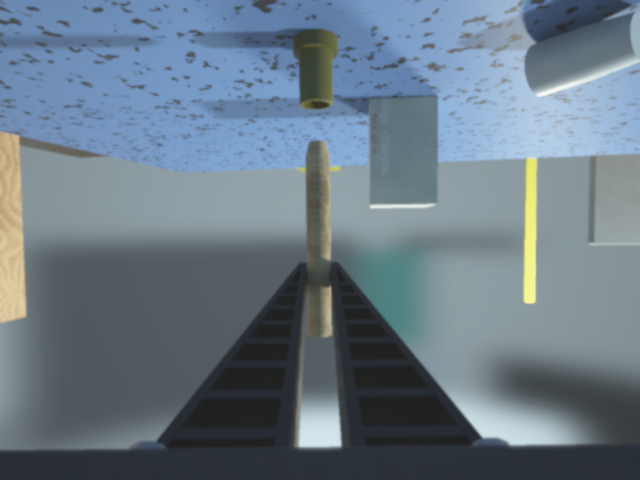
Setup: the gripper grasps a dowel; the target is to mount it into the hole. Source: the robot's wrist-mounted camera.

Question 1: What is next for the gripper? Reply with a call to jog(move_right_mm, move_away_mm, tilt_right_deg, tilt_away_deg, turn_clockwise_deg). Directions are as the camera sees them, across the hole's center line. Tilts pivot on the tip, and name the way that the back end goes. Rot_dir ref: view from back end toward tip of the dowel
jog(-0.3, -0.2, 0, 0, 0)
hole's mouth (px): (316, 105)
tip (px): (317, 142)
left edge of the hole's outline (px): (302, 105)
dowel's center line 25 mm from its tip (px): (318, 211)
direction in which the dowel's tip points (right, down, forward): [-0.01, -1.00, -0.04]
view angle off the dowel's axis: 78°
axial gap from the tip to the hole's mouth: 13.1 mm
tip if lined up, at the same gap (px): (316, 141)
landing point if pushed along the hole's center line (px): (316, 105)
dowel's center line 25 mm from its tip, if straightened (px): (317, 211)
